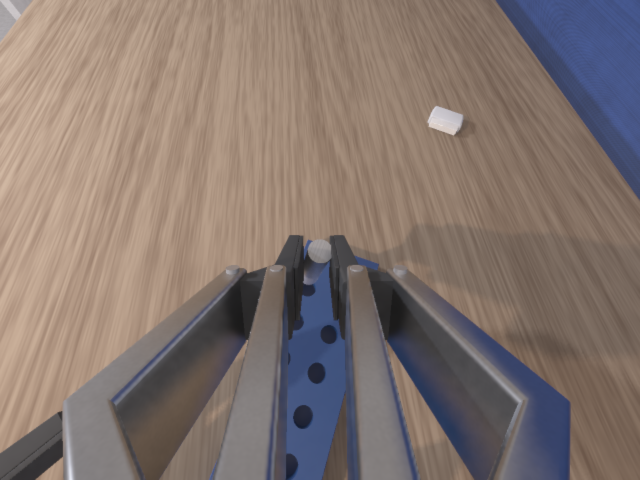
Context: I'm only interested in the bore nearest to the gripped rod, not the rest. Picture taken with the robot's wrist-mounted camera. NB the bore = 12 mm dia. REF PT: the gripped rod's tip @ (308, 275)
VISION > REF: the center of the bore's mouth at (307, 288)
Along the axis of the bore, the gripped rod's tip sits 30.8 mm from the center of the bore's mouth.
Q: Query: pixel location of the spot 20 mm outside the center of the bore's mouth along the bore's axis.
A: (308, 280)
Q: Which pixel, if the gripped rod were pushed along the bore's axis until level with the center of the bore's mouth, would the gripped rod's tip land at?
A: (307, 288)
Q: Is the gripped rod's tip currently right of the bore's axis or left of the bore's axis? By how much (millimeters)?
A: 0 mm
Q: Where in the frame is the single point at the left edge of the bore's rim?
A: (299, 288)
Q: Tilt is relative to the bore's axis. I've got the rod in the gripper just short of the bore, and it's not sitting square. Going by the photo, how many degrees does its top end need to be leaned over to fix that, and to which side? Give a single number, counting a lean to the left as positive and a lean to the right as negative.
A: 5.6°
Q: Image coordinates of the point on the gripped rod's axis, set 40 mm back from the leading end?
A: (318, 254)
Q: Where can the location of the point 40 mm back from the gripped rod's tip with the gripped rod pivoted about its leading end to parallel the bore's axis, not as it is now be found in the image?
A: (310, 250)
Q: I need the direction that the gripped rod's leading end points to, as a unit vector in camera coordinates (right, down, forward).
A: [-0.15, 0.39, 0.91]
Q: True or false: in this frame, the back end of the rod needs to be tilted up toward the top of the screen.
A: True
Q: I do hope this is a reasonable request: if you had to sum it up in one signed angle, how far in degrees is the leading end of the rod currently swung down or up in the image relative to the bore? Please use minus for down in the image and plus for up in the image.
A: +3.1°
